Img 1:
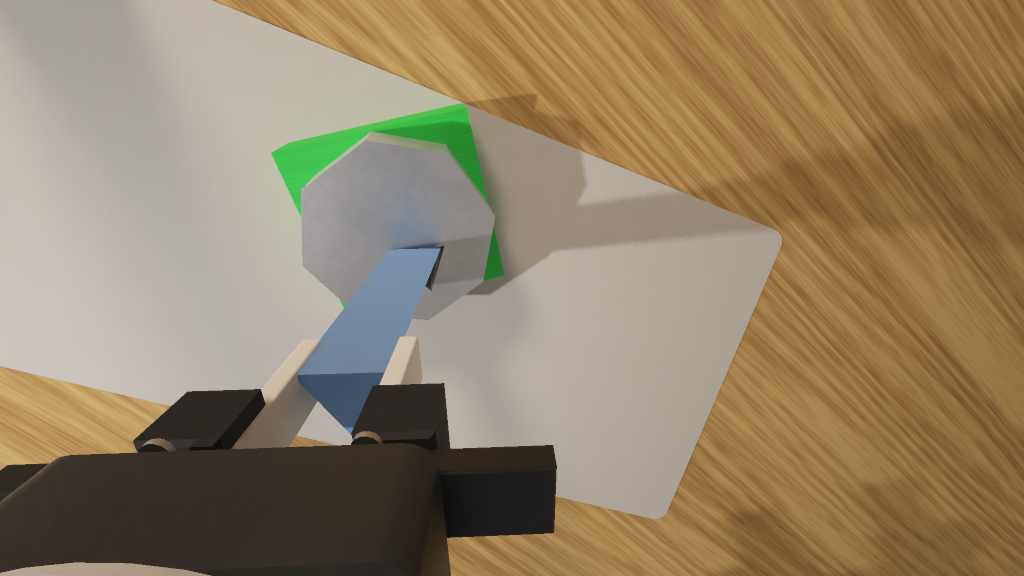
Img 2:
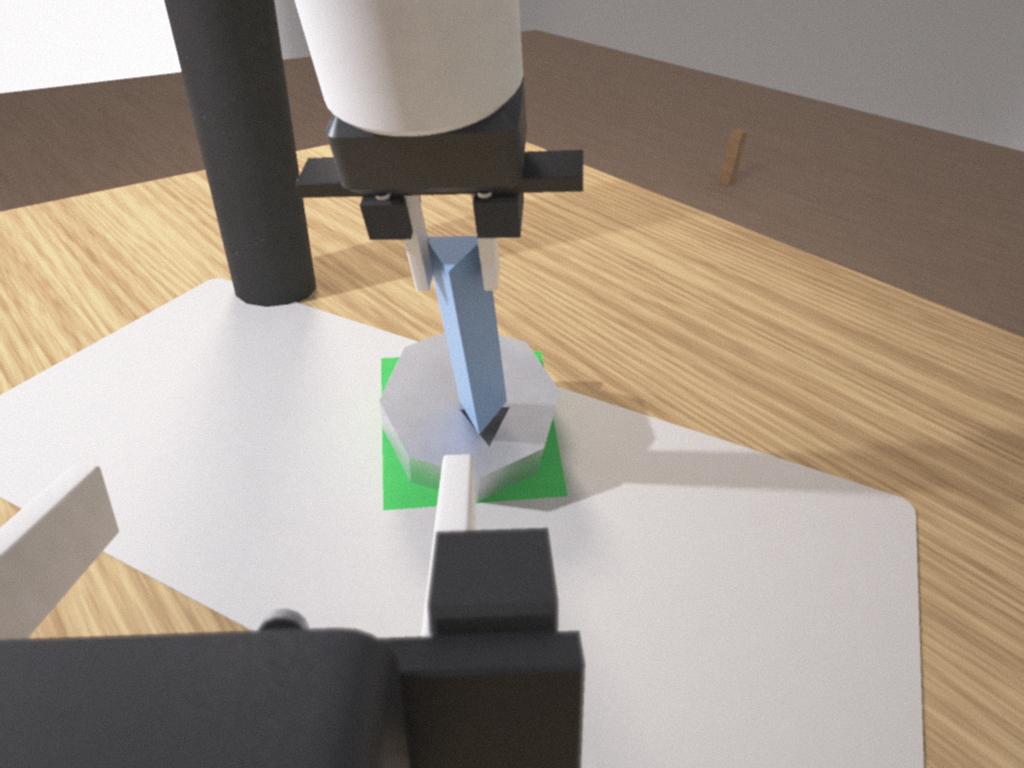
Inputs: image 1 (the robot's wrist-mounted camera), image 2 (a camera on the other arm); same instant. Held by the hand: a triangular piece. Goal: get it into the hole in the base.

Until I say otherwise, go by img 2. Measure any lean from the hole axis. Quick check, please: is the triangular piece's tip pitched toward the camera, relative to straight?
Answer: Yes
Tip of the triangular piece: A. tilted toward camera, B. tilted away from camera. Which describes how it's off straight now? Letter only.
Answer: A
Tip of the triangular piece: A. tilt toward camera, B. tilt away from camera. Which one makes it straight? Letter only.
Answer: B
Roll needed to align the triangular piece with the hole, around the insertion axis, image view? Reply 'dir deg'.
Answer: ccw 11
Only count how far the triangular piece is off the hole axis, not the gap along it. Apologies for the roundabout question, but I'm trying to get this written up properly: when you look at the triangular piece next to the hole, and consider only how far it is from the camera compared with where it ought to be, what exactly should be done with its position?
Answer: Move it closer to the camera
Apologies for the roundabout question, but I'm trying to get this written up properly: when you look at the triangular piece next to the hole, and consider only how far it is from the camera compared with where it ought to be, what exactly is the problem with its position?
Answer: It's too far from the camera
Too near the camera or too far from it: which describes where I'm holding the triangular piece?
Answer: Too far from it.
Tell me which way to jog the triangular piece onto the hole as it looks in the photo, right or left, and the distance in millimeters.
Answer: Right, 2.7 millimeters
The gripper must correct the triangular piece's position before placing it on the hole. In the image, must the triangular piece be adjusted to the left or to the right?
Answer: To the right
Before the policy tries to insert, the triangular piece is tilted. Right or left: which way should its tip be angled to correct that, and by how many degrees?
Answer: Left, 10 degrees
